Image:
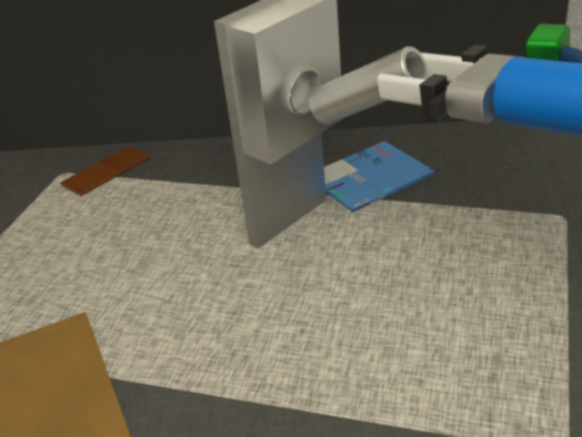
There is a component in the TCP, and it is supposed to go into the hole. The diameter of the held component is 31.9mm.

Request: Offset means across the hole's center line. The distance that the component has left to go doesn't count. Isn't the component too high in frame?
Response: No
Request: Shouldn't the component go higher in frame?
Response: Yes
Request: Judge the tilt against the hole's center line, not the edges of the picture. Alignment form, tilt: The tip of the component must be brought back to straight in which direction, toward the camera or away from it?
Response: The tip must be brought back 11.0° toward the camera.
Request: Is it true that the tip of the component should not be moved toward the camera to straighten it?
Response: No
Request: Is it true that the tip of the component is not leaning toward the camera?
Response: Yes
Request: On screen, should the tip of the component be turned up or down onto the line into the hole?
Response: up
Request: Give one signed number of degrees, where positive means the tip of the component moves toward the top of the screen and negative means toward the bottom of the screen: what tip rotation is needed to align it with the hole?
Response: 30.1
